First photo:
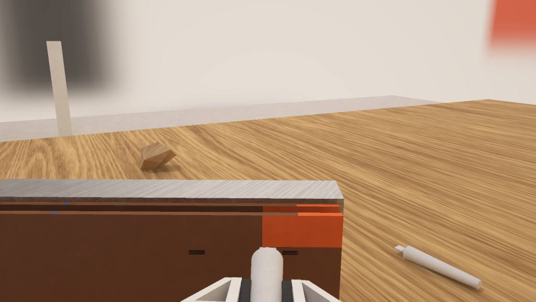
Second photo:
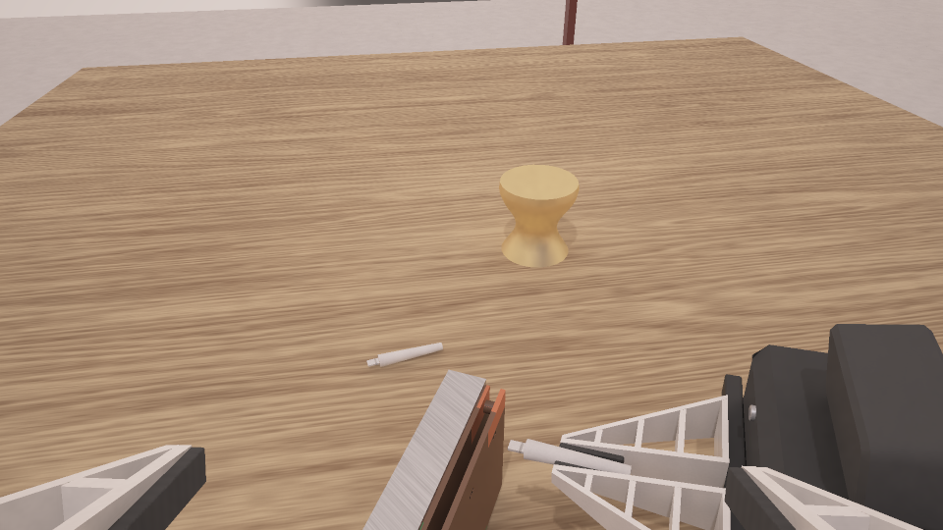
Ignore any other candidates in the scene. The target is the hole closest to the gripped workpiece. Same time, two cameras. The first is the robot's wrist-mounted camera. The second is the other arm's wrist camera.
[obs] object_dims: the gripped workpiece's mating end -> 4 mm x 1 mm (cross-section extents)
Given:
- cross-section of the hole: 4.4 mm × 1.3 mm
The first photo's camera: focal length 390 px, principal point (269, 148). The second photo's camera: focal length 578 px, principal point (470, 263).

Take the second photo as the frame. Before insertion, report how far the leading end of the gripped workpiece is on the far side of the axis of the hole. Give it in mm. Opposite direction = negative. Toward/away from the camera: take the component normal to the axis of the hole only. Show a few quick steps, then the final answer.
The second photo: leading end at (509, 445), hole at (494, 436)
The first photo: leading end at (267, 249), hole at (290, 253)
Let g be the gap along the axis, d the offset away from the second photo's camera, and s the offset downward in the second photo
s ≈ 1.6 mm
In the second photo it looks 5.8 mm out along the axis: 0.98 g + 0.18 d = 5.8
In the first photo it looks -1.3 mm out along the axis: 0.49 g + 0.73 d + 0.47 s = -1.3
Solving: g = 7.3 mm, d = -7.7 mm
Final answer: -7.7
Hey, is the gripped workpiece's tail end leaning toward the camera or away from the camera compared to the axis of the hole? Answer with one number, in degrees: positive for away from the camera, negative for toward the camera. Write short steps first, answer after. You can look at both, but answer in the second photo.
If it were straight, the gripped workpiece would be seen about 81° from end-on
It's seen about 78° from end-on
Its tail end leans 81 - 78 = 3° toward the camera, so its leading end points away from the camera
Final answer: -3
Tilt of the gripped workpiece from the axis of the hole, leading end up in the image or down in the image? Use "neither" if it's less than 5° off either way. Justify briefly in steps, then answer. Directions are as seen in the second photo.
Leading end at (509, 445)
30 mm back along its center line: (594, 464)
If it were straight, that would be at (593, 468)
The difference has a component of 4.6 px up in the image
At about 3.07 px/mm, that's 4.6 / 3.07 = 1.5 mm
Its tail end leans asin(1.5 / 30) = 3° that way, so its leading end points down in the image
Final answer: neither
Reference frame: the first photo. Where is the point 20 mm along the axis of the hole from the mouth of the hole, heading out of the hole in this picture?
(294, 300)
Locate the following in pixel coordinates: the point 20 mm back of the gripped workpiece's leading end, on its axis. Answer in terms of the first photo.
(266, 292)
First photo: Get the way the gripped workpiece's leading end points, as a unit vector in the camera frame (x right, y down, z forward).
[0.01, -0.17, 0.99]
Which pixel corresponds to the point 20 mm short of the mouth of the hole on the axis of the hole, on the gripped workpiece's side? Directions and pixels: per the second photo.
(547, 450)
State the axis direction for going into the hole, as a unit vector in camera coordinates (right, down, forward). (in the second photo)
[-0.94, -0.18, 0.28]
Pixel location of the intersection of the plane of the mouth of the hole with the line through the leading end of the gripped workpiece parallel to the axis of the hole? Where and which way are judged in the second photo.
(489, 439)
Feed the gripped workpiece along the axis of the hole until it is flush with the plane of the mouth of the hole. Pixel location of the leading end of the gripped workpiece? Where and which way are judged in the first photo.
(268, 235)
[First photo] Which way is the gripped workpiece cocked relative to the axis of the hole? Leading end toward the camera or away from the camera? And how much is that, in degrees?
away, 5°
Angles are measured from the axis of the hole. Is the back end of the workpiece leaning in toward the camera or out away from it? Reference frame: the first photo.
toward
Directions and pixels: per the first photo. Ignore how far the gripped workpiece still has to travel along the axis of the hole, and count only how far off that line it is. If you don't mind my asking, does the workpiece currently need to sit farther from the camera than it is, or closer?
farther
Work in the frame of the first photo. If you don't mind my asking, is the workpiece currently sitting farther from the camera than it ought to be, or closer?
closer
